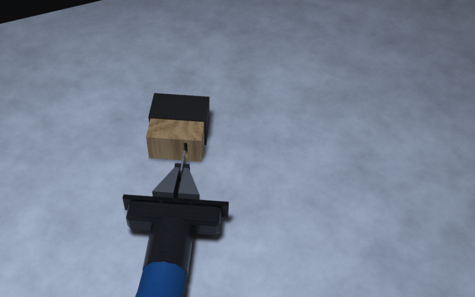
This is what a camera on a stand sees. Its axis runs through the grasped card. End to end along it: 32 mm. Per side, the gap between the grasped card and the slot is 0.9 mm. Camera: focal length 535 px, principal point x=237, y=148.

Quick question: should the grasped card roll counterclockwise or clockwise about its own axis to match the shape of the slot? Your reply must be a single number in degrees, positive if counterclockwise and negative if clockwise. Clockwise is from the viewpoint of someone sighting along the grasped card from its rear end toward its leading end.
0.0

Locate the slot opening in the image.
x=185, y=150

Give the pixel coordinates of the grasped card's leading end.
x=184, y=156

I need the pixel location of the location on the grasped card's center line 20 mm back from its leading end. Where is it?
x=182, y=169

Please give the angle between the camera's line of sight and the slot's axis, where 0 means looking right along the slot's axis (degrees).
48.7

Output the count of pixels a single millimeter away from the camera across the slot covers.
0.5

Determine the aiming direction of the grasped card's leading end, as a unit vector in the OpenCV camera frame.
[0.06, -0.74, 0.67]

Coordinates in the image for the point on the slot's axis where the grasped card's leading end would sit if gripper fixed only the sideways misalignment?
x=184, y=156

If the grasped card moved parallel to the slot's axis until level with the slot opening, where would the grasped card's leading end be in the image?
x=185, y=150
